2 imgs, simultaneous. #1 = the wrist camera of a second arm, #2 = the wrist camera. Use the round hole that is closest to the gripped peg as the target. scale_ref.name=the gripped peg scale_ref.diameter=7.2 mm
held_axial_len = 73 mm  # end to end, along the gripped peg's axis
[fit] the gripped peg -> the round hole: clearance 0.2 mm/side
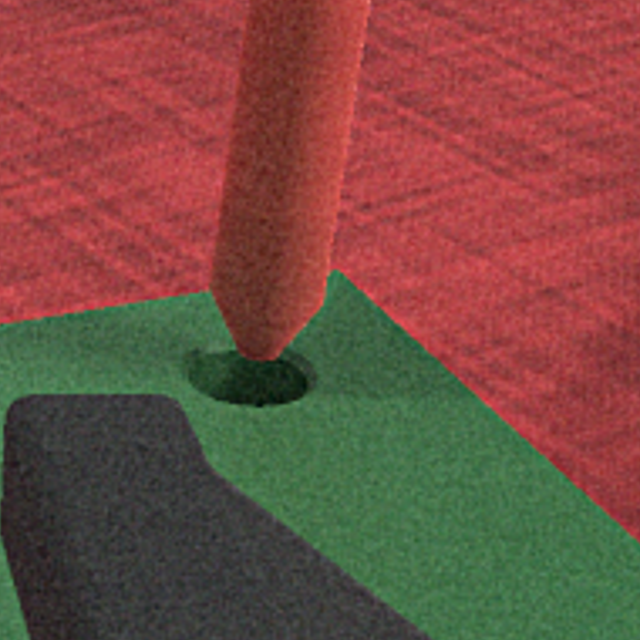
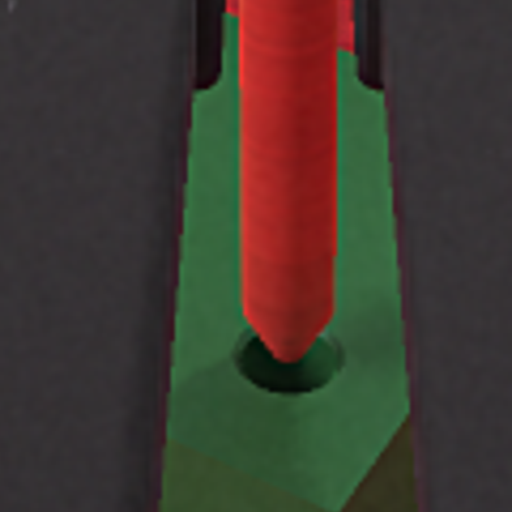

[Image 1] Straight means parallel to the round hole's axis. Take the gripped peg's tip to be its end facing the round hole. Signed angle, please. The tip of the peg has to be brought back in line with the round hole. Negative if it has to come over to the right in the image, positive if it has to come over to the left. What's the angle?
-3°
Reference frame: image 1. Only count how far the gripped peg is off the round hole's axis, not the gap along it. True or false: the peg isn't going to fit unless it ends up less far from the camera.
True
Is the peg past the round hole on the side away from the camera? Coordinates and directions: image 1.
Yes
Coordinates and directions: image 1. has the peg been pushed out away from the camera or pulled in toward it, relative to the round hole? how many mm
pushed out away from the camera, 1 mm
